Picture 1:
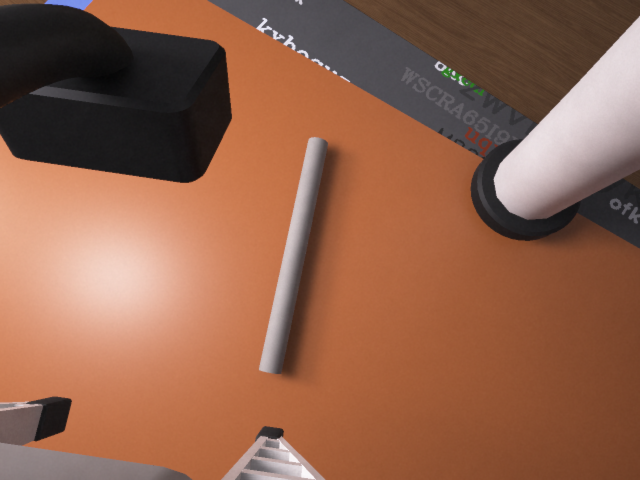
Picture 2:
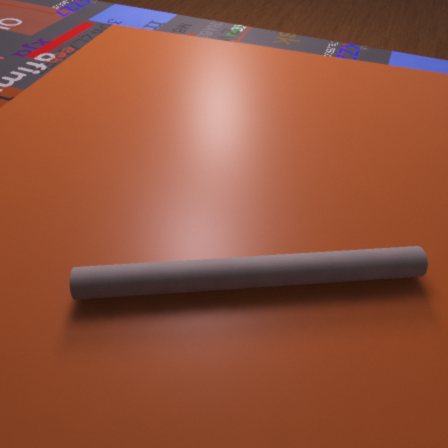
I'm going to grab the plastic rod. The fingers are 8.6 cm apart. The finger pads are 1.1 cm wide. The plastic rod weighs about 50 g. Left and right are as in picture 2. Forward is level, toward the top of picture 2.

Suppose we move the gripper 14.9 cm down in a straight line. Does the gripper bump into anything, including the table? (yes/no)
no
